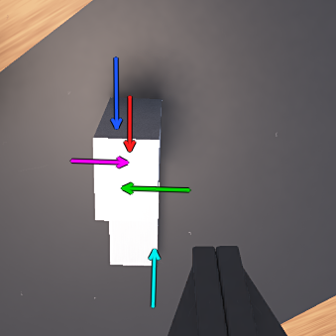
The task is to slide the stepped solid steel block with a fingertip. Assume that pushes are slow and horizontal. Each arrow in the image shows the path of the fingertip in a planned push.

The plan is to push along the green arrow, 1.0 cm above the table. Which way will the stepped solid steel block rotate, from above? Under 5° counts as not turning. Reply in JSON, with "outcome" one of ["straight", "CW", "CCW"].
{"outcome": "CW"}
